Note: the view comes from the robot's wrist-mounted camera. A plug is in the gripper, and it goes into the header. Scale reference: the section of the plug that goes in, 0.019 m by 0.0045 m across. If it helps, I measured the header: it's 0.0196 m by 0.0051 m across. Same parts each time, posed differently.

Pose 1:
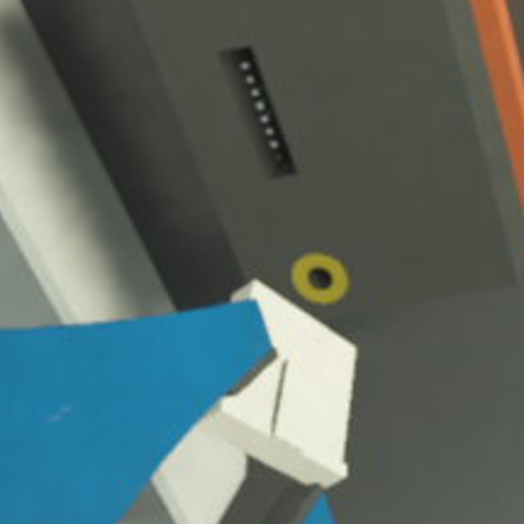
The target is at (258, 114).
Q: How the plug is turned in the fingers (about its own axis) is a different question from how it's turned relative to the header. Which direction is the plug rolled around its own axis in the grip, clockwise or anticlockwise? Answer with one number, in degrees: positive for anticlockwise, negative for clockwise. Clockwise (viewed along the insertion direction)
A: 24.6
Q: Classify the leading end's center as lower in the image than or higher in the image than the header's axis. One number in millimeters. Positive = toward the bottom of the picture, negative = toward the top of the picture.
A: 27.8
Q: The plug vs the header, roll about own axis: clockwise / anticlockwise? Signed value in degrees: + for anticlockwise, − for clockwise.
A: 24.3
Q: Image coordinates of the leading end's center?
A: (296, 321)

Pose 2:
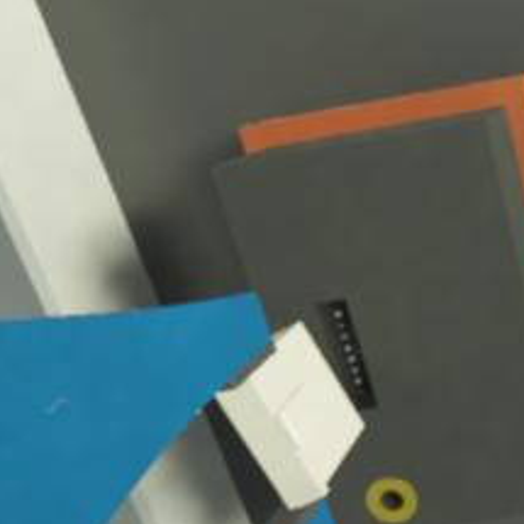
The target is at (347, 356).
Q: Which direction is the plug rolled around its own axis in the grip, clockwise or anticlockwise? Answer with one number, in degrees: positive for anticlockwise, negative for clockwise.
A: 14.3
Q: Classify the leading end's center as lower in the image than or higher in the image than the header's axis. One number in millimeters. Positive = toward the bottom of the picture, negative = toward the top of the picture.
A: 0.7
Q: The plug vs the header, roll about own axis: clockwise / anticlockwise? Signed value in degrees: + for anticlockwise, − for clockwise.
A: 14.3
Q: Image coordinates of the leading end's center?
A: (320, 380)

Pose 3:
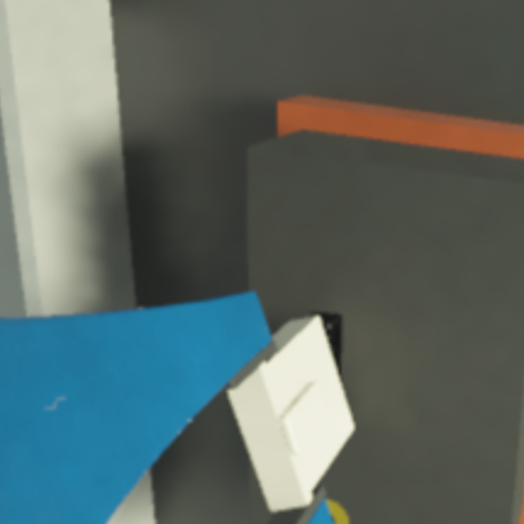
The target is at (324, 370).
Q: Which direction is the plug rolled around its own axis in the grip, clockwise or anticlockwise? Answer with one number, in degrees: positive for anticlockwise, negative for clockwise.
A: 0.0
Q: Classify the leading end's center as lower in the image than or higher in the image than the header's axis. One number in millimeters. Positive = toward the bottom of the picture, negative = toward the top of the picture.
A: 0.0
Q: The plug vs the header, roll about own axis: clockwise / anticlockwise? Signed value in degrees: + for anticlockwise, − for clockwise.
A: 17.6
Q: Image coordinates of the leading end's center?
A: (322, 375)

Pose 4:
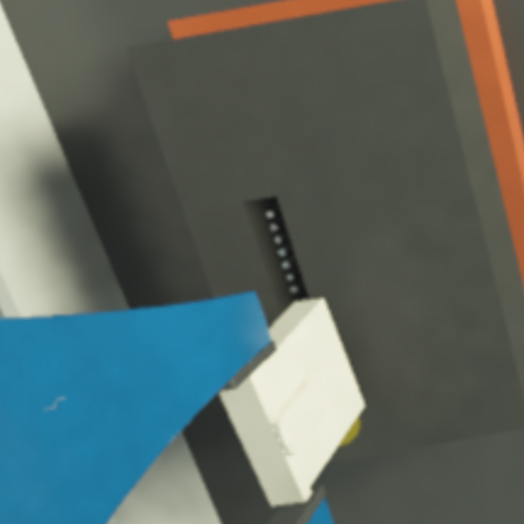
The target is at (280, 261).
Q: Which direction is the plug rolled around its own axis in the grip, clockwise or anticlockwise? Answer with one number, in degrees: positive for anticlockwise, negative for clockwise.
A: -0.5
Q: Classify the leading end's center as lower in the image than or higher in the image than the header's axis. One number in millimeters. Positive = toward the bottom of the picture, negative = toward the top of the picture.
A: 14.2
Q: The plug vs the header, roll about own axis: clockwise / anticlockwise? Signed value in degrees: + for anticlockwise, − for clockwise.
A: 0.0
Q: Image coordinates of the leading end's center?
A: (331, 354)

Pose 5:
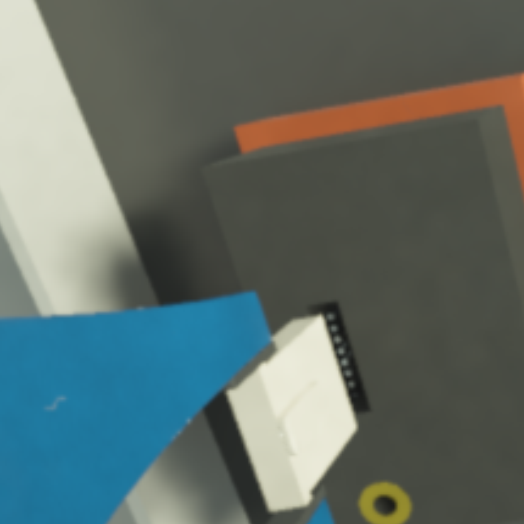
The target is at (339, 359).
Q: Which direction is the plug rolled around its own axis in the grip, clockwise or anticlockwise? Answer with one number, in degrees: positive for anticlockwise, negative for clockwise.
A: 0.0
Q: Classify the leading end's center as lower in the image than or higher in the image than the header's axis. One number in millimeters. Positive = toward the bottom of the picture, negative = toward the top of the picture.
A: 0.0
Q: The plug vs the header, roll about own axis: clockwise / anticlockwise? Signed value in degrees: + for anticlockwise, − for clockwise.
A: 0.0
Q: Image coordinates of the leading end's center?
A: (325, 374)

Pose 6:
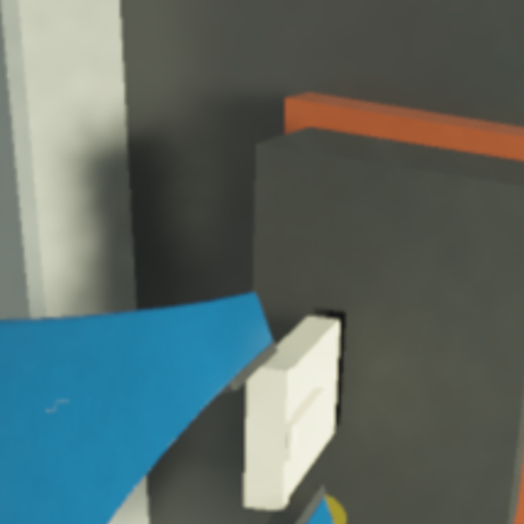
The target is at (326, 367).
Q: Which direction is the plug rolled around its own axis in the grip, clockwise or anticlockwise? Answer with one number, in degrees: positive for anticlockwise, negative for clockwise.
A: -19.2
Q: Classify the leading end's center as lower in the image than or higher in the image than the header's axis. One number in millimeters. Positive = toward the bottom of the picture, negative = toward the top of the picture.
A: 0.2
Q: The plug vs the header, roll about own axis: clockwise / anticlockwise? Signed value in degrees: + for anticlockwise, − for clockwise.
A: 0.0
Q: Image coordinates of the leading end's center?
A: (321, 375)

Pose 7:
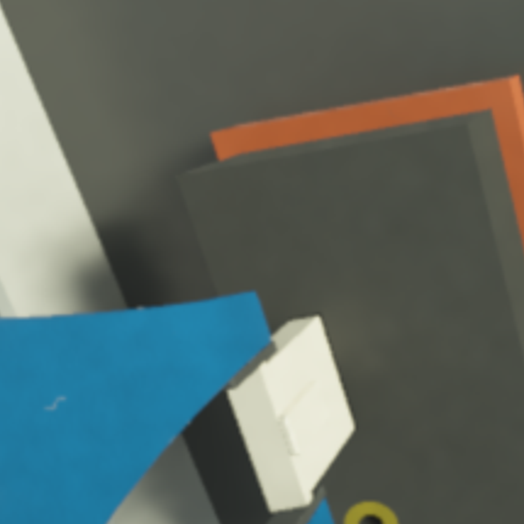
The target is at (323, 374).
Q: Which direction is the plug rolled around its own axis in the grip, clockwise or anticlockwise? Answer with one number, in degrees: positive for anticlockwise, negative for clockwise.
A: 0.0
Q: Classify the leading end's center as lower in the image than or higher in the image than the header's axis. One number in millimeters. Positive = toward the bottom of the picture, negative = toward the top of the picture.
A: 0.0
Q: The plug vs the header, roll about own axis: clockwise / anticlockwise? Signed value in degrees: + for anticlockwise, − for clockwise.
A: 0.0
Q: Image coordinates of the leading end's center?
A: (323, 375)

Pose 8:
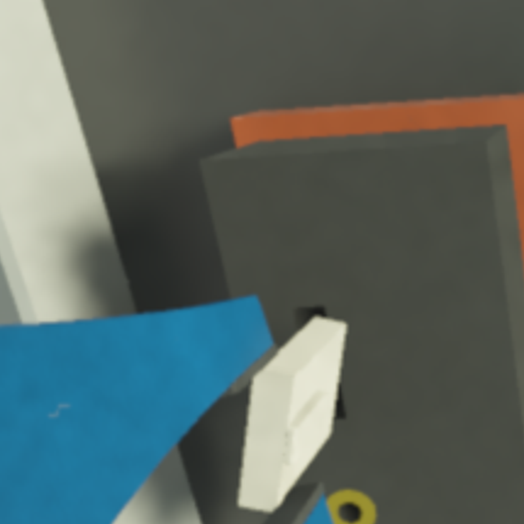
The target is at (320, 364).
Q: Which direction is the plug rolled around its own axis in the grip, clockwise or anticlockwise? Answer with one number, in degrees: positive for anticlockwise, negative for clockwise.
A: -23.9
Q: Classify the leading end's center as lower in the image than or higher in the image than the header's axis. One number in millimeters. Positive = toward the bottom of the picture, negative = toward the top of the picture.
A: 0.0
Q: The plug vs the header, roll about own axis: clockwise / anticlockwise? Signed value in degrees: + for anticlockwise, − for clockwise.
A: -17.8
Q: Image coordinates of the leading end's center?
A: (323, 376)
